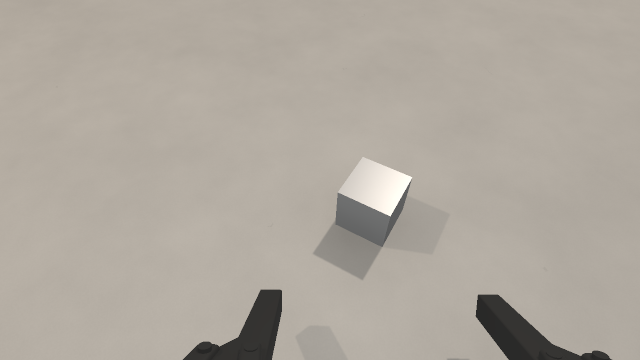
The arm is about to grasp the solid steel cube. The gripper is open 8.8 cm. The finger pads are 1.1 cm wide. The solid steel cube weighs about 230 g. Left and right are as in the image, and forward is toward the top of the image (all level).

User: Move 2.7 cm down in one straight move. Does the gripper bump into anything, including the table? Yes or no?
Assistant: Yes
